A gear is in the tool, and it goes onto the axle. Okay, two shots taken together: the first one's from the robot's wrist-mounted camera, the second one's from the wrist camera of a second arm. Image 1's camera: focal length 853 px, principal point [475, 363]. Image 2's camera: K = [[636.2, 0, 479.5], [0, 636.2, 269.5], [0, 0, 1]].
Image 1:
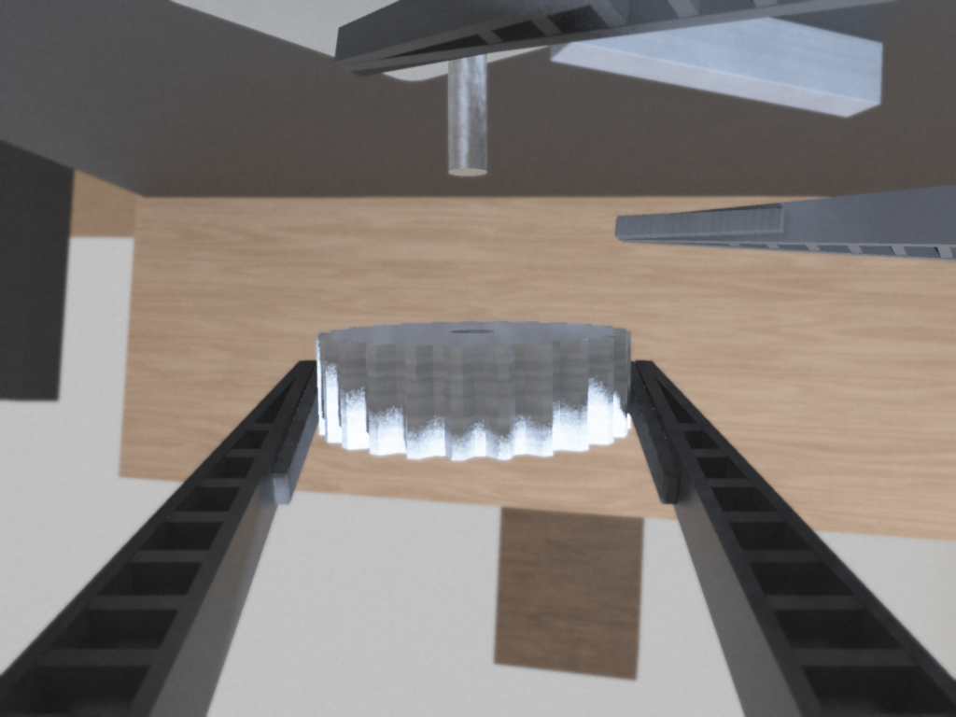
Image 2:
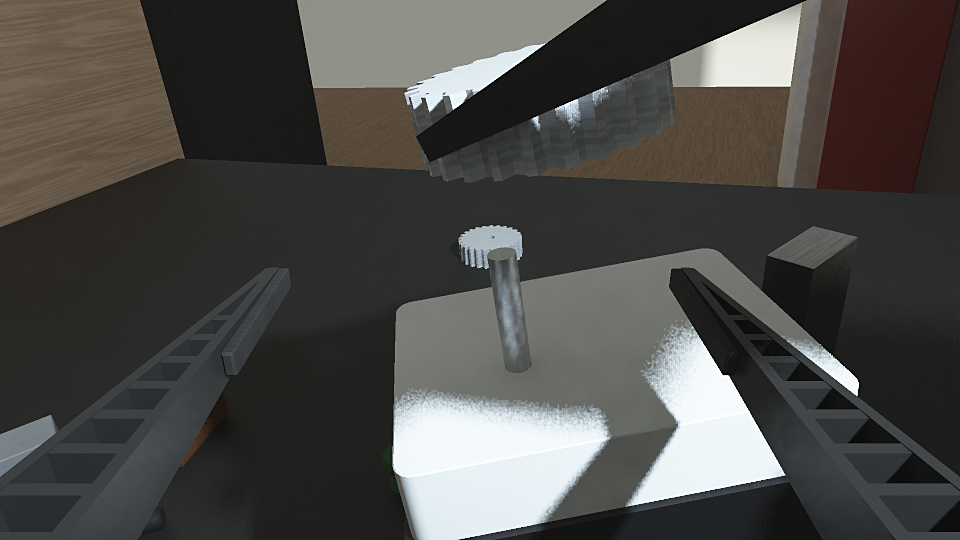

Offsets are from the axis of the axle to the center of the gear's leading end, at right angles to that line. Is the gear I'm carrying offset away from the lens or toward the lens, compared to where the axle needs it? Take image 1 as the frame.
It's offset toward the lens.
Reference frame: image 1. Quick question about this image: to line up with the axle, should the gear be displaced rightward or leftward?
It should be displaced leftward.
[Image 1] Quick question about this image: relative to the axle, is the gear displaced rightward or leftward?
It's displaced rightward.
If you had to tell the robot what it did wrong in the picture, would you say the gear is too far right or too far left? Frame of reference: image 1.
I'd say it's too far right.
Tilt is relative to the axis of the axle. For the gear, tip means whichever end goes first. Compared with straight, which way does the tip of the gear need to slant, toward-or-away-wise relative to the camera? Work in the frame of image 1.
Away from the camera
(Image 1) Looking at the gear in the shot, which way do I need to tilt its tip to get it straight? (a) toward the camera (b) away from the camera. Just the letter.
b
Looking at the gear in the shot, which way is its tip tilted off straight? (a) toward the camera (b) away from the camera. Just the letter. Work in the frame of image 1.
a
